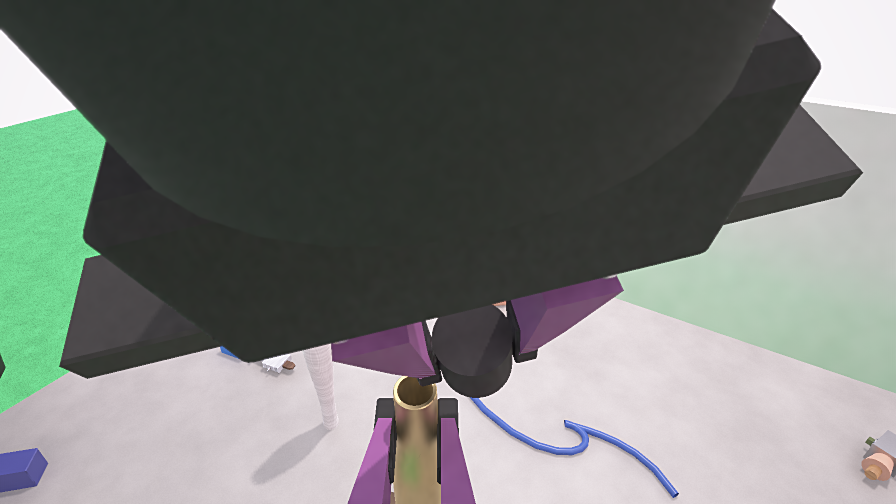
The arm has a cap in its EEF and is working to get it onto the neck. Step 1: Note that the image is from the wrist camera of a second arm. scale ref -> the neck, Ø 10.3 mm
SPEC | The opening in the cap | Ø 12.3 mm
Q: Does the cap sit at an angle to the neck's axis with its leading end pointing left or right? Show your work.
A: Leading end at (476, 362)
10 mm back along its center line: (473, 346)
If it were straight, that would be at (478, 333)
The difference has a component of 5.1 px left
At about 4.56 px/mm, that's 5.1 / 4.56 = 1.1 mm
Its rear end leans asin(1.1 / 10) = 6° that way, so its leading end points right
Answer: Right
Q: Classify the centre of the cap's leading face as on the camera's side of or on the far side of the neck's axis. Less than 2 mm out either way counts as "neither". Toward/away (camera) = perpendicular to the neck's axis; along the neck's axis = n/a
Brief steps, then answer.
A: Leading end at (476, 362), neck at (415, 389)
Gap along the axis ≈ 4.8 mm
Pushed straight on, it lands at (475, 374)
Its miss has a component of 16.1 px away from the camera
Scale that way ≈ 3.54 px/mm
Offset = 16.1 / 3.54 = 4.5 mm
Answer: Far side
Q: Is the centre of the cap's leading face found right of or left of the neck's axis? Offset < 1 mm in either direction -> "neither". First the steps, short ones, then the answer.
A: Leading end at (476, 362), neck at (415, 389)
Gap along the axis ≈ 4.8 mm
Pushed straight on, it lands at (475, 374)
Its miss has a component of 59.9 px right
Scale that way ≈ 4.22 px/mm
Offset = 59.9 / 4.22 = 14.2 mm
Answer: Right
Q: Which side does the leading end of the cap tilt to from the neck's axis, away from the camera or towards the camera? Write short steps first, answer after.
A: Leading end at (476, 362)
10 mm back along its center line: (473, 346)
If it were straight, that would be at (478, 333)
The difference has a component of 11.4 px towards the camera
At about 3.51 px/mm, that's 11.4 / 3.51 = 3.2 mm
Its rear end leans asin(3.2 / 10) = 19° that way, so its leading end points away from the camera
Answer: Away
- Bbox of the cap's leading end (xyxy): [440, 328, 512, 398]
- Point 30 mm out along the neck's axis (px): (410, 297)
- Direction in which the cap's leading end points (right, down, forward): [0.12, 0.54, 0.83]
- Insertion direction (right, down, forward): [0.00, 0.79, 0.62]
